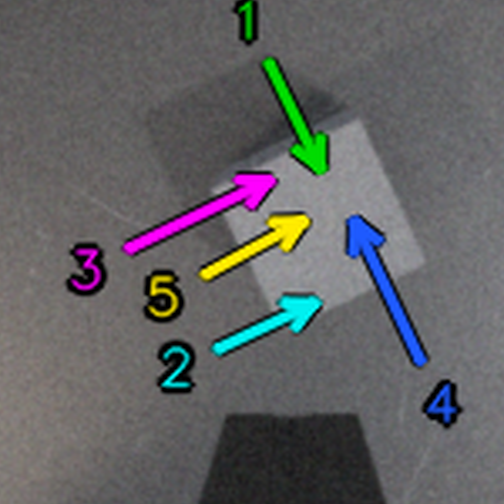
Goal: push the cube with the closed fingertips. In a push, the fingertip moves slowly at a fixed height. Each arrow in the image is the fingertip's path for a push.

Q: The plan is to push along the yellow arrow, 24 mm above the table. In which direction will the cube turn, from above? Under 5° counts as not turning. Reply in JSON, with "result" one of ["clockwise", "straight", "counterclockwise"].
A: {"result": "straight"}
